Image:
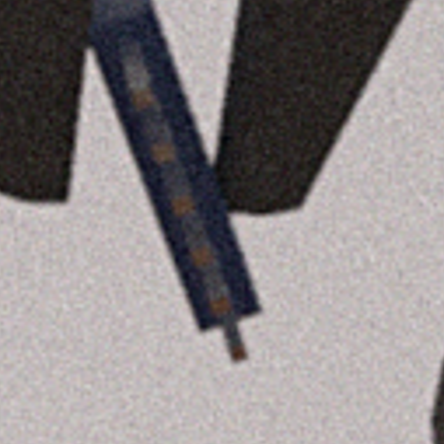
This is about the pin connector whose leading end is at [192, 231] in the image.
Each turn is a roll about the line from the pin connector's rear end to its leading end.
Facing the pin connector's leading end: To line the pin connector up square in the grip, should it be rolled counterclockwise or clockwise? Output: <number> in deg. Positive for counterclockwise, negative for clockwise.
-26
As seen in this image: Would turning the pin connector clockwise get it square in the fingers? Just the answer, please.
yes
